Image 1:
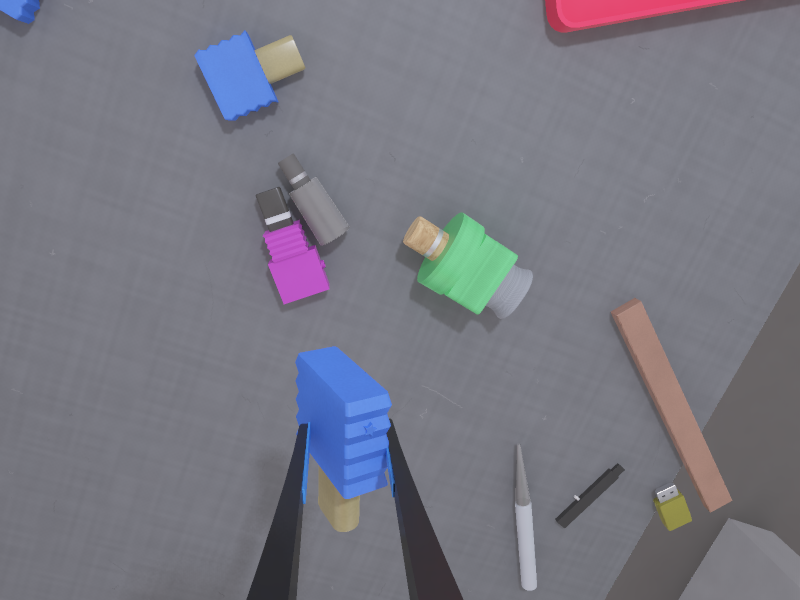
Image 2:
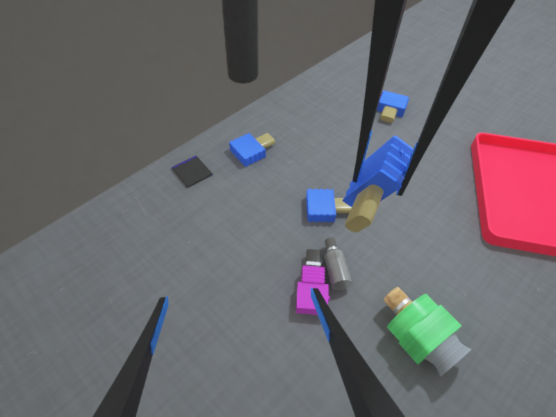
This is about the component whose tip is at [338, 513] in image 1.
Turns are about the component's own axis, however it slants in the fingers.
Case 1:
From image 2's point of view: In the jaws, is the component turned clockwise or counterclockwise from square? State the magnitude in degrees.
clockwise, 24.7°
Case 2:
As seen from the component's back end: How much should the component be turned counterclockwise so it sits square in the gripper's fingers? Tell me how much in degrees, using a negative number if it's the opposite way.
-24.7
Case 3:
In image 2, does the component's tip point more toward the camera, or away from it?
toward
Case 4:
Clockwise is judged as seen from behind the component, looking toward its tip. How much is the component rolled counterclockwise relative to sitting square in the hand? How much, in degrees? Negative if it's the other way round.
24.7
